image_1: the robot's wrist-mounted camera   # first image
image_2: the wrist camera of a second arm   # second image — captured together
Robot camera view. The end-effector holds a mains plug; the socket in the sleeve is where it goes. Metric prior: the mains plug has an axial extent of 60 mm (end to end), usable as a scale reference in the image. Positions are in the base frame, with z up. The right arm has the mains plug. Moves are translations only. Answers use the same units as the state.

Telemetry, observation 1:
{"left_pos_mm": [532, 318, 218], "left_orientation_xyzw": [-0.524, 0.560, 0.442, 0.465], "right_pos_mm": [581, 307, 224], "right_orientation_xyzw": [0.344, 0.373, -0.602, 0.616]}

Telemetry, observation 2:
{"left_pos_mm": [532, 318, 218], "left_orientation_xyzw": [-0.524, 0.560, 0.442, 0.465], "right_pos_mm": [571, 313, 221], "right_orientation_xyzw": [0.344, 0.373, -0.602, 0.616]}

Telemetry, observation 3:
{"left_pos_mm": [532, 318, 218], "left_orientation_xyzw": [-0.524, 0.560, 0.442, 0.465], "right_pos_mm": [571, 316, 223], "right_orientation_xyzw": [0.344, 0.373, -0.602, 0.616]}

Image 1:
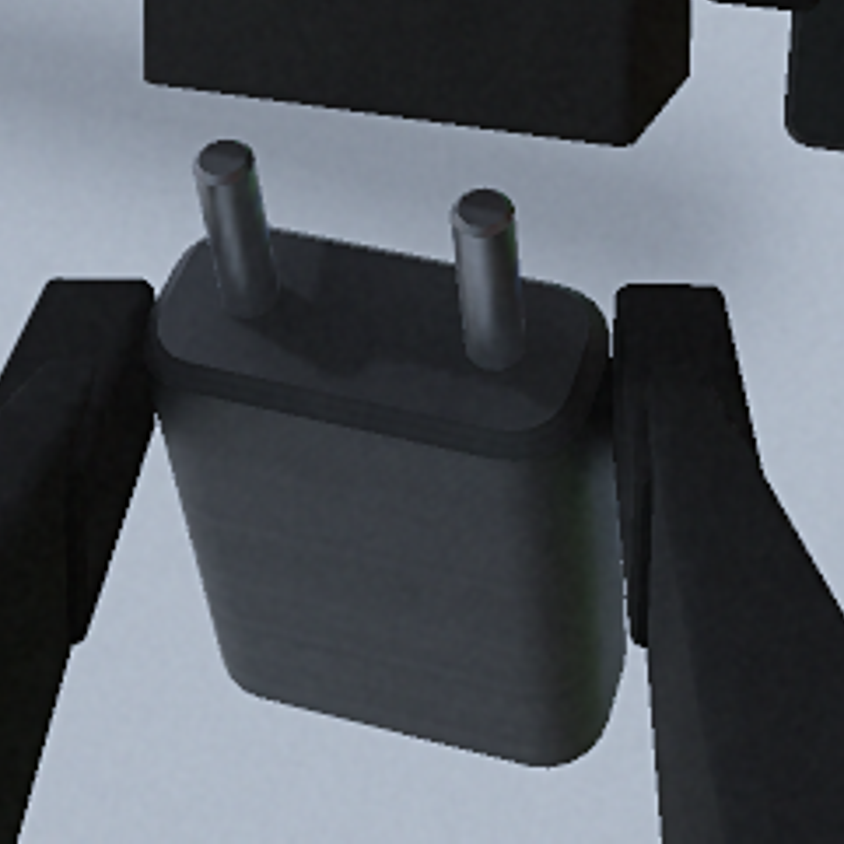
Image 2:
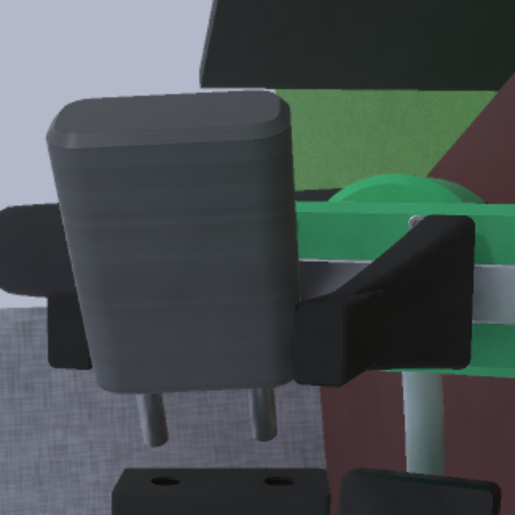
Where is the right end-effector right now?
[571, 316, 223]
